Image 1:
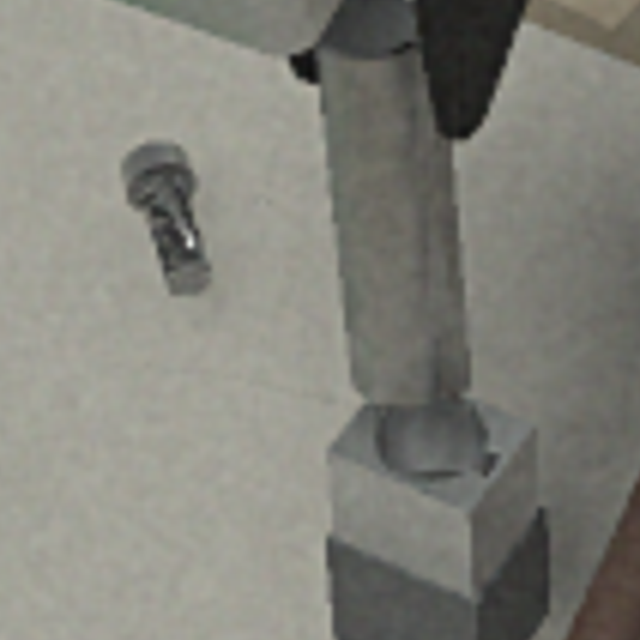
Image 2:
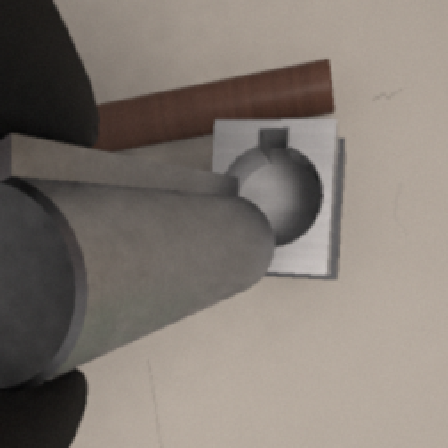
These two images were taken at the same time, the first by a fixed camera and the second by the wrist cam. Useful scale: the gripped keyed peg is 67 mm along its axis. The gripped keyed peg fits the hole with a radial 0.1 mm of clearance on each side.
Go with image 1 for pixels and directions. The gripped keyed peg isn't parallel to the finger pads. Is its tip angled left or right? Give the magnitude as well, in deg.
right, 5°
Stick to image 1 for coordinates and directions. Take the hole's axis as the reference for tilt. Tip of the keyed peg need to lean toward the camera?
No
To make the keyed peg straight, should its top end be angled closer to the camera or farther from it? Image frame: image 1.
It should be angled closer to the camera.
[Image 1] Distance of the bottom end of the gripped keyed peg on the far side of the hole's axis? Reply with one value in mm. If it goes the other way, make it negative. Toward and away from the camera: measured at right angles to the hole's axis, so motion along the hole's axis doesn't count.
+10
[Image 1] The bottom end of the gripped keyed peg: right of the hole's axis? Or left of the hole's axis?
left
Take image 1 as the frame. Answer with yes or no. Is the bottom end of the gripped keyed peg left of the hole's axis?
yes
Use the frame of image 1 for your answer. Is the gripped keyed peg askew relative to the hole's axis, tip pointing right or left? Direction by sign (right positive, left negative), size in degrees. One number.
+1
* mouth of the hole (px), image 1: (431, 437)
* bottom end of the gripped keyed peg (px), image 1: (404, 374)
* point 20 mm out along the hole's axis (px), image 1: (426, 349)
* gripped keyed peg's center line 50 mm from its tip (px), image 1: (379, 117)
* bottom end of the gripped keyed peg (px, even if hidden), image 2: (225, 244)
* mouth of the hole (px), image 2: (269, 196)
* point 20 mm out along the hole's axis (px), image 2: (252, 180)
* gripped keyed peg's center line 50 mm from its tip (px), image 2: (89, 267)
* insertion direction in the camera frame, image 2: [0.29, -0.03, 0.96]
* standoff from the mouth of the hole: 3 mm
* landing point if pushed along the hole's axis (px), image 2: (229, 245)
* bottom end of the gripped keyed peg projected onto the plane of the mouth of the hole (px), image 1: (405, 389)
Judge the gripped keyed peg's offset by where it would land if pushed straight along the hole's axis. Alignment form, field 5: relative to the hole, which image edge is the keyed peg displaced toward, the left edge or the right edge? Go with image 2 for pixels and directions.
Left edge
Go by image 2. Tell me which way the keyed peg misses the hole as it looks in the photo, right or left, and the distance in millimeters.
Left, 7 millimeters
